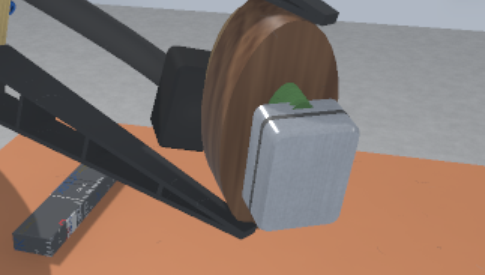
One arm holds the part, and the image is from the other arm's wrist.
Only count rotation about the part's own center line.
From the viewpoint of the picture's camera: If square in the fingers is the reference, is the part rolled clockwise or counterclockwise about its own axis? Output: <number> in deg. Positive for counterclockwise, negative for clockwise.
12
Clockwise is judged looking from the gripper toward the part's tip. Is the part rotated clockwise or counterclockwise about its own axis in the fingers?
clockwise
